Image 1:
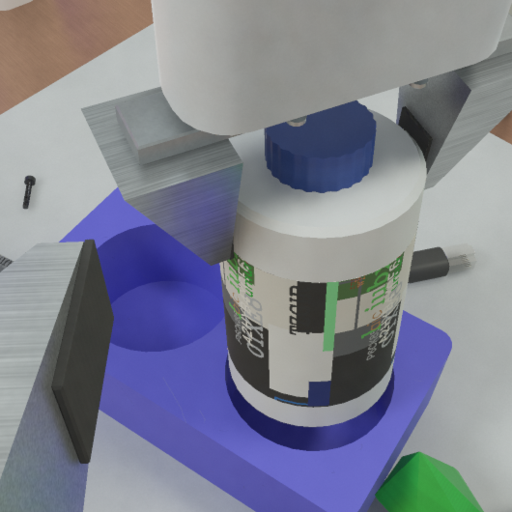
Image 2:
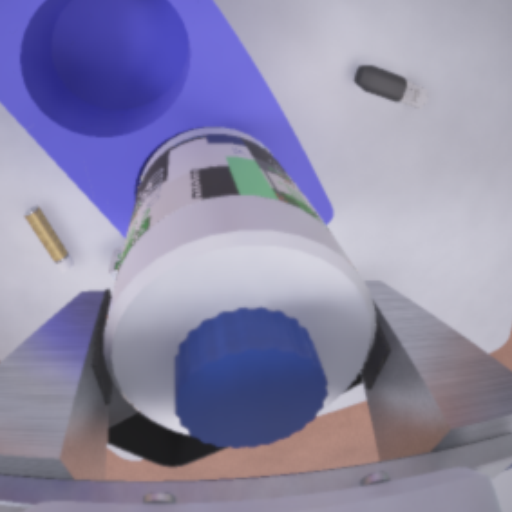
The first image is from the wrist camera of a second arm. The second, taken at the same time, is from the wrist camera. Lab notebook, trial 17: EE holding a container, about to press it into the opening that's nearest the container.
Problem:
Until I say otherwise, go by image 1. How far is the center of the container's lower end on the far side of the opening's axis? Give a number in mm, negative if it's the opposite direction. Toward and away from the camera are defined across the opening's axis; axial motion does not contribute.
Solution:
2.6

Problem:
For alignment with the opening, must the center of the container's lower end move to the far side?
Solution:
no

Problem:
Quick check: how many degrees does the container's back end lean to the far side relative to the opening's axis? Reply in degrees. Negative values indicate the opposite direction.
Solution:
5.7

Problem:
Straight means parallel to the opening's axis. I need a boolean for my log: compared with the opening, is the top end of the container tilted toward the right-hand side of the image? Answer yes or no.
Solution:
no

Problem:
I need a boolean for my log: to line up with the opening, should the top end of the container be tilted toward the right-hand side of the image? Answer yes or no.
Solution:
yes
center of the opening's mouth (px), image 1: (309, 371)
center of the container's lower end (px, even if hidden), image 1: (310, 358)
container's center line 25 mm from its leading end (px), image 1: (312, 316)
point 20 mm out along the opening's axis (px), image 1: (313, 343)
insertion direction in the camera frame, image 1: [-0.03, 0.61, 0.80]
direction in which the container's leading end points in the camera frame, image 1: [0.01, 0.69, 0.73]
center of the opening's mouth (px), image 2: (209, 197)
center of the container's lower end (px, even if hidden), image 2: (212, 198)
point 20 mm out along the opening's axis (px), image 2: (212, 221)
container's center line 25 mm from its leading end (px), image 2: (218, 222)
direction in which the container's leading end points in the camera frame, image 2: [-0.03, -0.59, 0.81]
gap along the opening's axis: 4.9 mm
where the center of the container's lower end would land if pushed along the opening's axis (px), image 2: (212, 192)
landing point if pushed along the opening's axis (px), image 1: (309, 365)

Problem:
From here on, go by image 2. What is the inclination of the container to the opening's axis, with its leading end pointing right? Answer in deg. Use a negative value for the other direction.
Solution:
-1.3

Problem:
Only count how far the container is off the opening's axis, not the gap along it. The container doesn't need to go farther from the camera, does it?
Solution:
Yes, it does.

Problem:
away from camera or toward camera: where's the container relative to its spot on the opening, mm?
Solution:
toward camera, 2.2 mm
